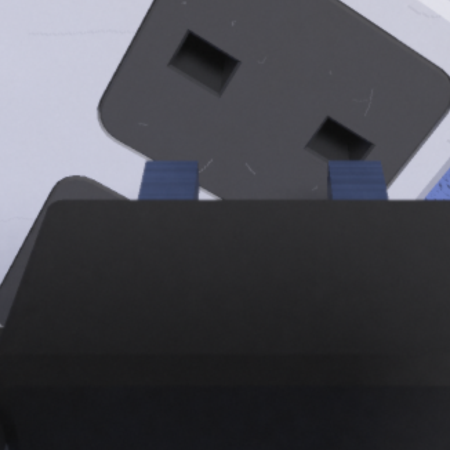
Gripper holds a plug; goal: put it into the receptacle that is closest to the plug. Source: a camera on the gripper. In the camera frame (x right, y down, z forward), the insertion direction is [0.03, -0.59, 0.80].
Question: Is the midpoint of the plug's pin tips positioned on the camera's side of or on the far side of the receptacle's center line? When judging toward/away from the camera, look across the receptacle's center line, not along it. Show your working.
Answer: Tip at (263, 173), receptacle at (273, 106)
Gap along the axis ≈ 17.7 mm
Pushed straight in, it lands at (267, 115)
Its miss has a component of 9.3 px away from the camera
Scale that way ≈ 6.9 px/mm
Offset = 9.3 / 6.9 = 1.3 mm
So: far side

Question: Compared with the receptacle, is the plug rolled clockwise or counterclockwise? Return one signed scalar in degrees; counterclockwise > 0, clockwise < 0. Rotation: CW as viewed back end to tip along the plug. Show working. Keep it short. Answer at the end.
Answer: Across its tip, its midline runs from (147, 173) to (378, 173)
Matched to the receptacle, that would run from (160, 116) to (357, 225)
So it's rolled about 32° counterclockwise
So: 32

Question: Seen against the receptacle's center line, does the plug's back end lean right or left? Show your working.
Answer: Tip at (263, 173)
30 mm back along its center line: (263, 325)
If it were straight, that would be at (253, 315)
The difference has a component of 10.7 px right
At about 10.46 px/mm, that's 10.7 / 10.46 = 1.0 mm
Its back end leans asin(1.0 / 30) = 2° that way, so its tip points left
So: right

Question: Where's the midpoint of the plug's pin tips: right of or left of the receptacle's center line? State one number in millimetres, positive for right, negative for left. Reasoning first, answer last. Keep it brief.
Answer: Tip at (263, 173), receptacle at (273, 106)
Gap along the axis ≈ 17.7 mm
Pushed straight in, it lands at (267, 115)
Its miss has a component of 5.8 px left
Scale that way ≈ 7.25 px/mm
Offset = 5.8 / 7.25 = 0.8 mm
So: -0.8

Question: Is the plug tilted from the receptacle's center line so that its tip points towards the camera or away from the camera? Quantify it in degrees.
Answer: towards, 2°

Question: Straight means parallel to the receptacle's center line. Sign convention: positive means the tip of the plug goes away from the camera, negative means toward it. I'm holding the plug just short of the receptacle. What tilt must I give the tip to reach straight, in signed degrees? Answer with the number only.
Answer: 2
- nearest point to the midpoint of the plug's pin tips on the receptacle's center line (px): (270, 163)
